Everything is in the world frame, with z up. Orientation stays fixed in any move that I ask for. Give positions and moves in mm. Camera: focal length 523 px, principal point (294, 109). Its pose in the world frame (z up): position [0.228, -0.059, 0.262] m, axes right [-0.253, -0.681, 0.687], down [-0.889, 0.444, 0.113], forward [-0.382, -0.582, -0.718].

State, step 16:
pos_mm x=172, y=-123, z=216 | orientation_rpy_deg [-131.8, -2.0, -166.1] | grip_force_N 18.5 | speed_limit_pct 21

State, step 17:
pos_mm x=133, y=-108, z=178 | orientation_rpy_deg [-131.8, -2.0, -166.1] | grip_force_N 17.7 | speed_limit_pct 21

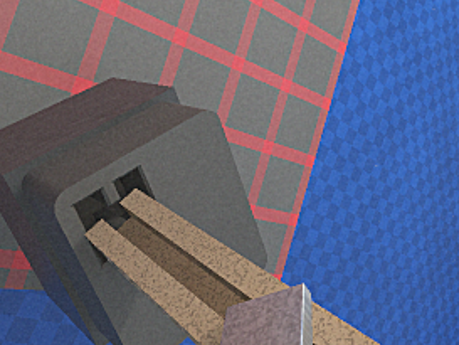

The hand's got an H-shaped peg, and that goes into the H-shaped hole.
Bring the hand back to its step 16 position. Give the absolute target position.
x=172, y=-123, z=216
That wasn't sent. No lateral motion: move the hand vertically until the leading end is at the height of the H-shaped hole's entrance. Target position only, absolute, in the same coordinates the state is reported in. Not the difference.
x=133, y=-108, z=176
